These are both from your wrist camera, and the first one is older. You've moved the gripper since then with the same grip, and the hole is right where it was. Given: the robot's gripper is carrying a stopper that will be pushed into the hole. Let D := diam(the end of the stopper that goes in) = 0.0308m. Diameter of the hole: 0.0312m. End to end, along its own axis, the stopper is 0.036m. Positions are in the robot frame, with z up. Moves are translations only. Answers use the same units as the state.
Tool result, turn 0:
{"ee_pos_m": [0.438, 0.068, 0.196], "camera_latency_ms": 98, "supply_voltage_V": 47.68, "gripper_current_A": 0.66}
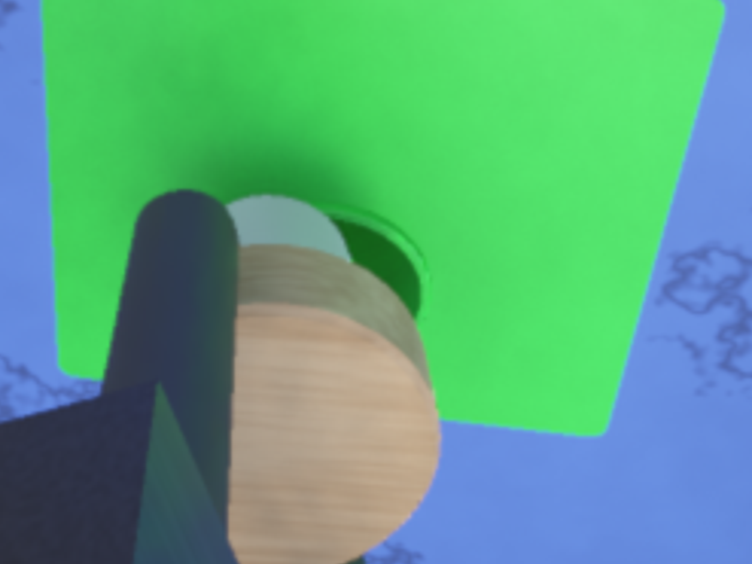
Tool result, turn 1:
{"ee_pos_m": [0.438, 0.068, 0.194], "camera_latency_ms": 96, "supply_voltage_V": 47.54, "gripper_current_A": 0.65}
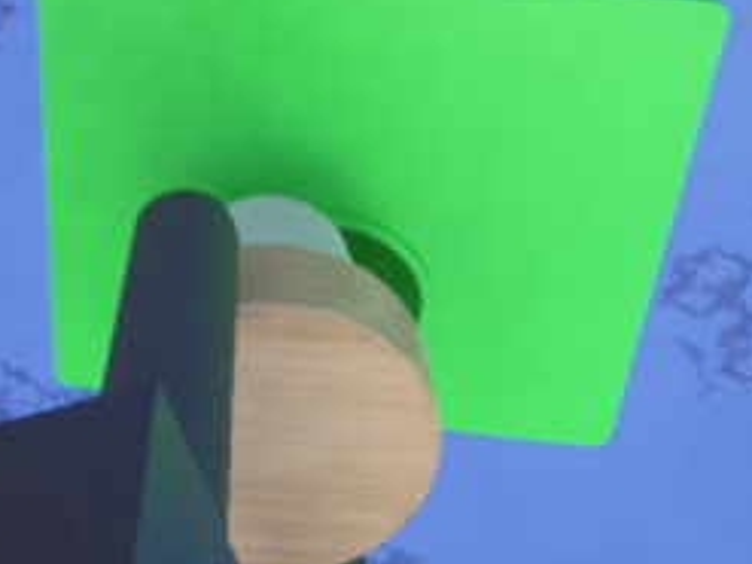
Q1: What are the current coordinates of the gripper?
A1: [0.438, 0.068, 0.194]

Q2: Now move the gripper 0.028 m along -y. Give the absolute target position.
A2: [0.438, 0.040, 0.194]

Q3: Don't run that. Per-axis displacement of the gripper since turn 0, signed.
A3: [0.000, 0.000, -0.002]

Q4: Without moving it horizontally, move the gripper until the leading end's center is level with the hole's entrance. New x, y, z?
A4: [0.438, 0.068, 0.192]
